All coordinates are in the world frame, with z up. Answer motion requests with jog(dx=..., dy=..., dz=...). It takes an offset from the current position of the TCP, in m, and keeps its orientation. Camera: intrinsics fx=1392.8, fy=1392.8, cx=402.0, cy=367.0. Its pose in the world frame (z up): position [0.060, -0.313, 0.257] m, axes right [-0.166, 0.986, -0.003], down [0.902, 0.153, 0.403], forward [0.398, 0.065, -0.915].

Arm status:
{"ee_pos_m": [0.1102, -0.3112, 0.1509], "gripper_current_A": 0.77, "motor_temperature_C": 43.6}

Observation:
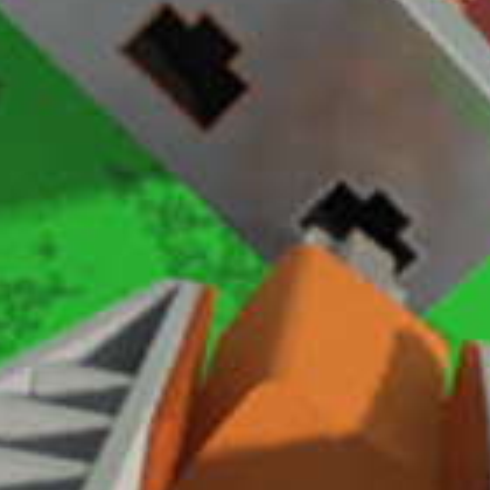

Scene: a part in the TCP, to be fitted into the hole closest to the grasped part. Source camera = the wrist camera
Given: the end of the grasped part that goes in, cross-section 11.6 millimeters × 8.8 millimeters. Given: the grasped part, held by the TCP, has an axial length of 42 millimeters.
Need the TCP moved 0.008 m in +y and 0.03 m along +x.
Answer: jog(dx=0.0300, dy=0.0080, dz=0.0000)
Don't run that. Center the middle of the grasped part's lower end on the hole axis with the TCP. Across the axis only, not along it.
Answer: jog(dx=-0.0013, dy=0.0012, dz=0.0000)
